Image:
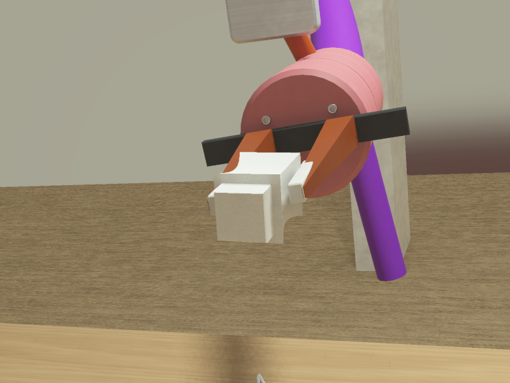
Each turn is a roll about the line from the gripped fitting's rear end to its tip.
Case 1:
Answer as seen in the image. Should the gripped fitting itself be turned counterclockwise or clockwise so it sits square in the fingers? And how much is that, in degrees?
counterclockwise, 9°
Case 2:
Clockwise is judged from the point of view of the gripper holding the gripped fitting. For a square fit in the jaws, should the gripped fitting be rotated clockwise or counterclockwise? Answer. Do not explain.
clockwise
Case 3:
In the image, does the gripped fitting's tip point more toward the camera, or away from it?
toward
